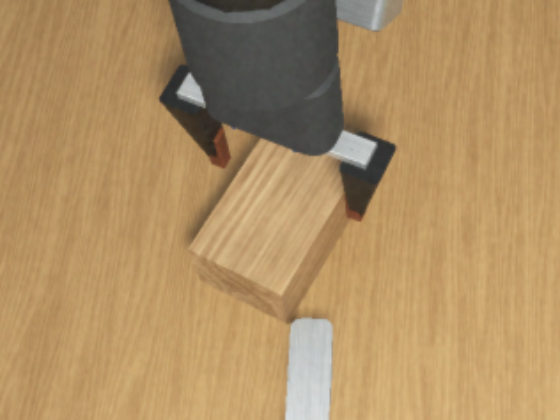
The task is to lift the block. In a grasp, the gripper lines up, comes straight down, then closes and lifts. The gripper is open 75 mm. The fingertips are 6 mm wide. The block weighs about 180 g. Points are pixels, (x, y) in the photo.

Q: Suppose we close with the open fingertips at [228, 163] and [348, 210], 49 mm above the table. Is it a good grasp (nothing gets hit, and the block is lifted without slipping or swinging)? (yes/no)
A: no
